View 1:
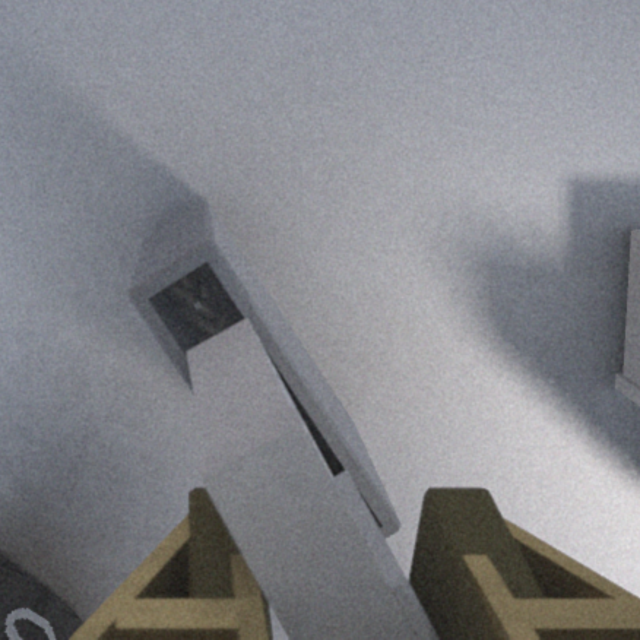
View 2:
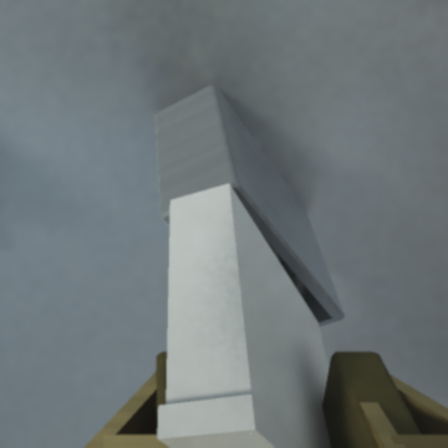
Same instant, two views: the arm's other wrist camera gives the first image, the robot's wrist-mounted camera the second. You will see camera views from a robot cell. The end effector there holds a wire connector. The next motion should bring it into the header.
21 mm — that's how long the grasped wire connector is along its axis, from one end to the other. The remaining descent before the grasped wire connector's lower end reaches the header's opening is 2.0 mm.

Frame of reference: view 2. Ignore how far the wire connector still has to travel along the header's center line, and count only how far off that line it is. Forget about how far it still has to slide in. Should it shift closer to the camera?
No
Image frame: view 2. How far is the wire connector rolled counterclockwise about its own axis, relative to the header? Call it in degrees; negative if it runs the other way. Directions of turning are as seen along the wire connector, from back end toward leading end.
-5
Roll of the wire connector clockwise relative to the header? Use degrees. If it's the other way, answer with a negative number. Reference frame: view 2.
5
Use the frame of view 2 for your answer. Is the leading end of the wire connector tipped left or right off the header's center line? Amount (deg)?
right, 5 degrees
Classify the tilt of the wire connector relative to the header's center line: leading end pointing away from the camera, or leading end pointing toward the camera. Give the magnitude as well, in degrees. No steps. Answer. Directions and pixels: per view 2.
toward, 1 degree
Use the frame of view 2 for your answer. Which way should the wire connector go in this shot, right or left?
It should go right.
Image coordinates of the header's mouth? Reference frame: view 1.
[266, 413]
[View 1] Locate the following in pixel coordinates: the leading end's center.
[293, 475]
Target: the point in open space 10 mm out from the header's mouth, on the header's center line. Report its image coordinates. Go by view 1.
[280, 478]
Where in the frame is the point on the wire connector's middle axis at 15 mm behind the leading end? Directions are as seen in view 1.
[343, 599]
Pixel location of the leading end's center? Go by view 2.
[253, 266]
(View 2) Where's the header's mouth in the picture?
[263, 274]
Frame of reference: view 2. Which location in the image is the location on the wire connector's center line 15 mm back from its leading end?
[272, 411]
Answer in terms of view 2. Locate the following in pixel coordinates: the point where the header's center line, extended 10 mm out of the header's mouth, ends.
[283, 355]
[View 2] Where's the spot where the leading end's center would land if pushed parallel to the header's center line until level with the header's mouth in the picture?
[250, 252]
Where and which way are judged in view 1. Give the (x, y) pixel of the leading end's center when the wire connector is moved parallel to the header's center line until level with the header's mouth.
[290, 462]
